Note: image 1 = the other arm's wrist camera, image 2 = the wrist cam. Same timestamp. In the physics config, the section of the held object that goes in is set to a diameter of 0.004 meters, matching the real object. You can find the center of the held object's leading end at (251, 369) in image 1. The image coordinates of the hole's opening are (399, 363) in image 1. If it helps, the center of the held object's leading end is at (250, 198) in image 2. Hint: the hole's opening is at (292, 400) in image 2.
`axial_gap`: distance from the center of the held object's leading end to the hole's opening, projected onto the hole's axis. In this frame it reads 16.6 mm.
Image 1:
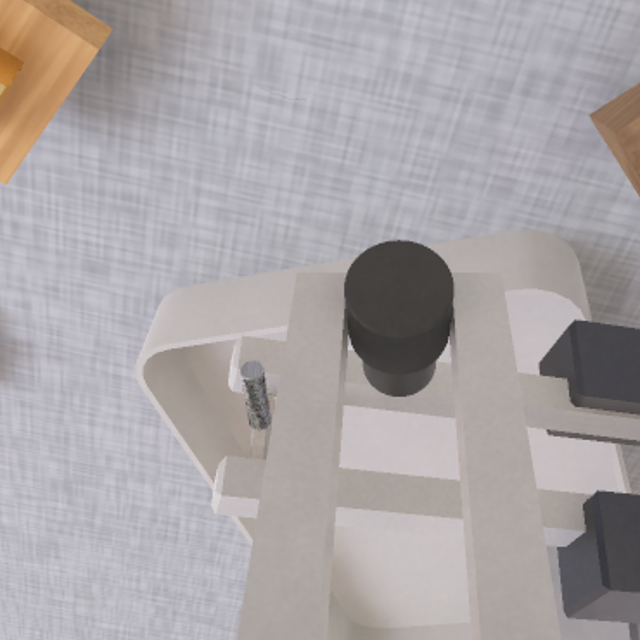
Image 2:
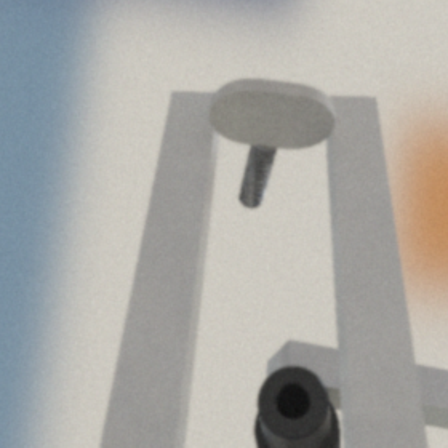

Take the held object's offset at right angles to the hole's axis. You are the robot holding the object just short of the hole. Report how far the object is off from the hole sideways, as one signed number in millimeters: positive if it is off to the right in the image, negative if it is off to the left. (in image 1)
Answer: -23 mm

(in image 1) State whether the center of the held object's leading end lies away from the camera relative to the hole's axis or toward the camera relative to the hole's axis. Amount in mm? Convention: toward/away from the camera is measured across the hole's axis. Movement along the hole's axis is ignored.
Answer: away, 11 mm

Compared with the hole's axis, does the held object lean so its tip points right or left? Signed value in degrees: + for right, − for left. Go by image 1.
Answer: 4

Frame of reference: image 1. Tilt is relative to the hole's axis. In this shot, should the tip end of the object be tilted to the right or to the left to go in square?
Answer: It should be tilted to the left.

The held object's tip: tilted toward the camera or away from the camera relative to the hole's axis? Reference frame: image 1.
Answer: away
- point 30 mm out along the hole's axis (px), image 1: (399, 431)
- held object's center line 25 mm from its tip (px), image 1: (265, 450)
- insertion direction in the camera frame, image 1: [0.00, -0.55, -0.83]
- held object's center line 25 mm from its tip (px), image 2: (276, 96)
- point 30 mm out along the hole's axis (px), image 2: (280, 311)
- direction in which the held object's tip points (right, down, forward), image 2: [-0.15, 0.68, 0.72]
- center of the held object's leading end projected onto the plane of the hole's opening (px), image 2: (259, 251)
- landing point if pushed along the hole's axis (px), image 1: (236, 326)

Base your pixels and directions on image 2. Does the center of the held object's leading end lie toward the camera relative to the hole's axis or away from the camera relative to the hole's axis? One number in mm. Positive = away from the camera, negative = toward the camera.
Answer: 25
